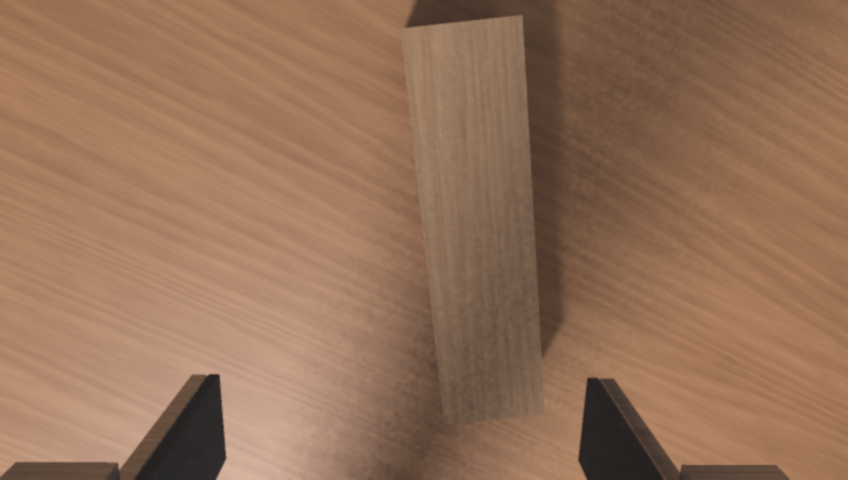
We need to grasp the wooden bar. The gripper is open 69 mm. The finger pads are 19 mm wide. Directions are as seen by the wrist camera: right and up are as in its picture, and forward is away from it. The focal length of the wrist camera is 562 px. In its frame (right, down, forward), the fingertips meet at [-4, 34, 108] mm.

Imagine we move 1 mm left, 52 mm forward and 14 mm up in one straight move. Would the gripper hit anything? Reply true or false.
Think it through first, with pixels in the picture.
Path of the gripper's tip: [404, 417] to [406, 310]
Height above the table: 104 mm to 50 mm
Nothing is in the way.
Answer: false

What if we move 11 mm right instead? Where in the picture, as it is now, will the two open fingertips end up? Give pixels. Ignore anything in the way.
[281, 416] and [638, 419]

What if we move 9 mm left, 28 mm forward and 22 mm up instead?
[226, 288] and [511, 292]

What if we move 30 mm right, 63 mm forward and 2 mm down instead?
[396, 357] and [621, 359]

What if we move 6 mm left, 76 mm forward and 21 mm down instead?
[288, 407] and [498, 408]

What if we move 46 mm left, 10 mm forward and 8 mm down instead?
[23, 441] and [354, 443]

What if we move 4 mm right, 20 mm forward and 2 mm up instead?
[274, 380] and [575, 383]
